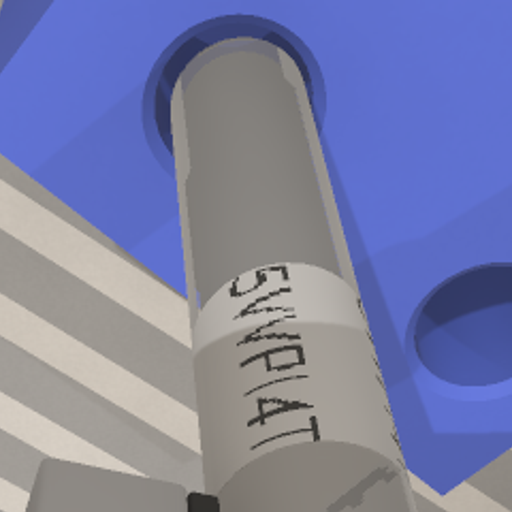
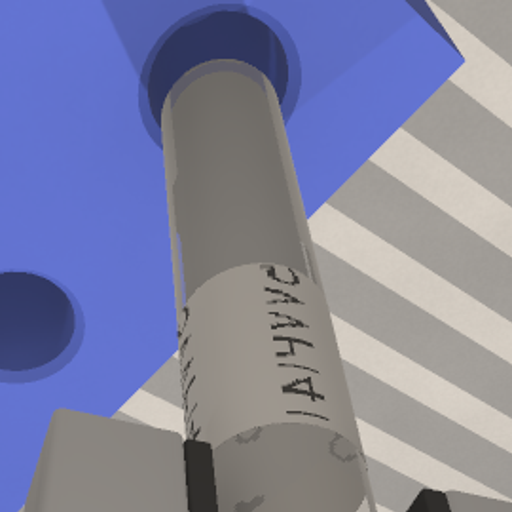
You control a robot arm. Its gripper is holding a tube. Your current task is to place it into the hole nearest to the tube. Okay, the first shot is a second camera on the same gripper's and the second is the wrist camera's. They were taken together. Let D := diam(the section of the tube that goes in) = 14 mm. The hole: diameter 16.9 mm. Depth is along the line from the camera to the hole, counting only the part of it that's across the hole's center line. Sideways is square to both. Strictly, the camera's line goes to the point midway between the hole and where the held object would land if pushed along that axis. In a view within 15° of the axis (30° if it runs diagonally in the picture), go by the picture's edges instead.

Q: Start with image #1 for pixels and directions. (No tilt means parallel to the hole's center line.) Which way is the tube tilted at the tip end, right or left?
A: Left
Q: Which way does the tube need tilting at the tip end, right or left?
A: Right
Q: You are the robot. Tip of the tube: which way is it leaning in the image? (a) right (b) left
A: b
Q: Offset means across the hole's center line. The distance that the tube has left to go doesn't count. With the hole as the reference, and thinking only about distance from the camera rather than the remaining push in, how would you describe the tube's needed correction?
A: Further from the camera
